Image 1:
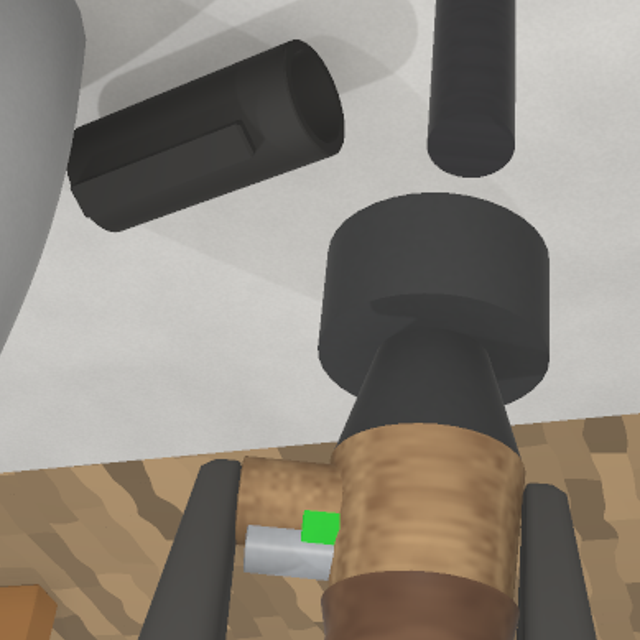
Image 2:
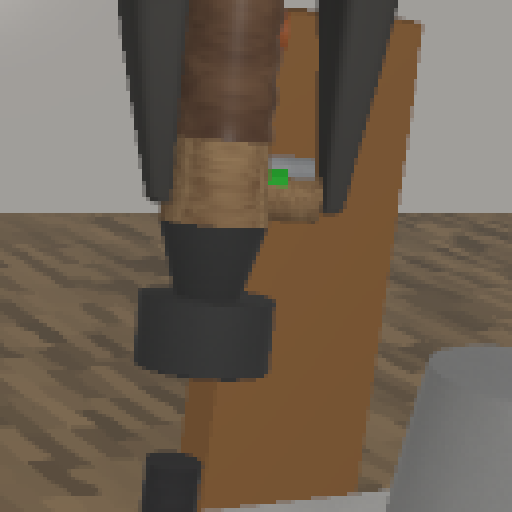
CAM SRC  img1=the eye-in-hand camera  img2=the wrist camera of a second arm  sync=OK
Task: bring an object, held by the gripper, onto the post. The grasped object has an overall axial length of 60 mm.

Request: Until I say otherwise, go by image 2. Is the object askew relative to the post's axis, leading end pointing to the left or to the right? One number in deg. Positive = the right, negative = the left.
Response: +2

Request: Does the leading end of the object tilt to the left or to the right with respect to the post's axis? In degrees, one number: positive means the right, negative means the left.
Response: +2

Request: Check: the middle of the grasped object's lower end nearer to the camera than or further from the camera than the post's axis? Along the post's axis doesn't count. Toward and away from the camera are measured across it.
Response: further

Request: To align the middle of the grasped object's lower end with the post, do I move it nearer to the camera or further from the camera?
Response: nearer

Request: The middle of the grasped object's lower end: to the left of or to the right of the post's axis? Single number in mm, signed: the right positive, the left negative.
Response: +2

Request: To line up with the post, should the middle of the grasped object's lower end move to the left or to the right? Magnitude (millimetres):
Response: 2 mm left

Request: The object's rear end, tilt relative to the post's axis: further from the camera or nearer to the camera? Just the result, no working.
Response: further
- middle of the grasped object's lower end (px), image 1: (437,259)
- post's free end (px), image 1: (470,146)
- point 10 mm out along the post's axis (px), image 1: (468,223)
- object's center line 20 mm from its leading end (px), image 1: (427,459)
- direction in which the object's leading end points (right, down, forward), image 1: [0.09, -0.85, 0.52]
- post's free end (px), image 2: (173,460)
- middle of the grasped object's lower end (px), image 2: (200,367)
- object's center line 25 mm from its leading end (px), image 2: (216,194)
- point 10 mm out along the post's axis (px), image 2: (181,395)
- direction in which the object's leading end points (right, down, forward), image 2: [-0.09, 0.99, 0.14]
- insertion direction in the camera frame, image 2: [-0.12, 0.96, 0.24]
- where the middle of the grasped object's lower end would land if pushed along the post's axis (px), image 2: (189,459)
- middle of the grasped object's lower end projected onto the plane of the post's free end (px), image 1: (443,149)

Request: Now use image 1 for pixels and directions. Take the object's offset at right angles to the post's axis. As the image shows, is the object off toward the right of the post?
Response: No

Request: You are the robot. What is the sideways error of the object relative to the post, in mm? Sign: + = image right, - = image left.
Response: -3 mm
